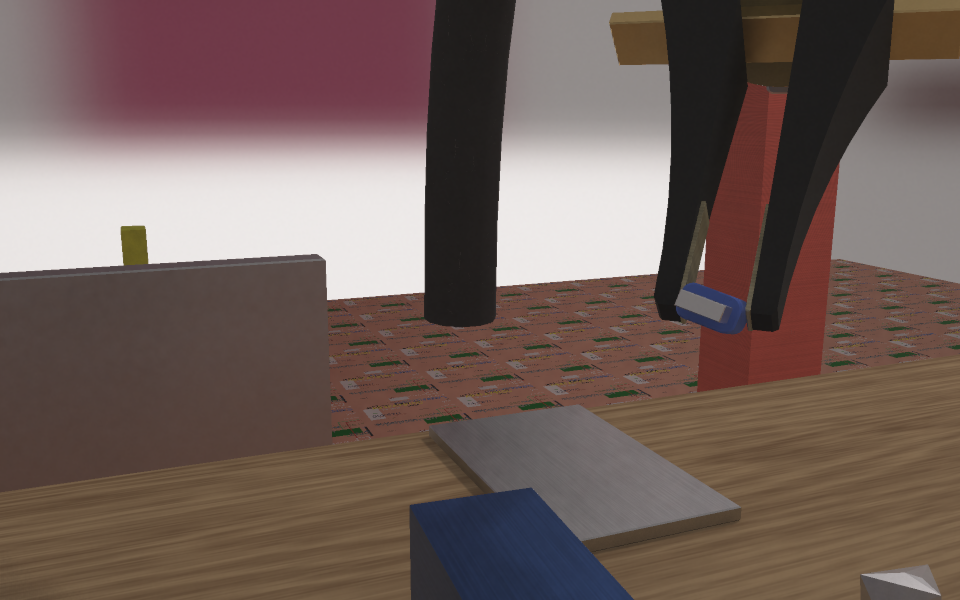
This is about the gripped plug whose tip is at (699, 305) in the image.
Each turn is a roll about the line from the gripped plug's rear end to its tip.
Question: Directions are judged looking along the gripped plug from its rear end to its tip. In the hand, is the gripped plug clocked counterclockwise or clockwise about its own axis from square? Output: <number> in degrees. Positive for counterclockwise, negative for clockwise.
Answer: 15
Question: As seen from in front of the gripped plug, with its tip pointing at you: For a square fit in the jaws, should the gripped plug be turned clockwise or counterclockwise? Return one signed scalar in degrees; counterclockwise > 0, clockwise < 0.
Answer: 15
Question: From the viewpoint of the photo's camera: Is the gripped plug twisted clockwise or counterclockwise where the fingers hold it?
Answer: clockwise
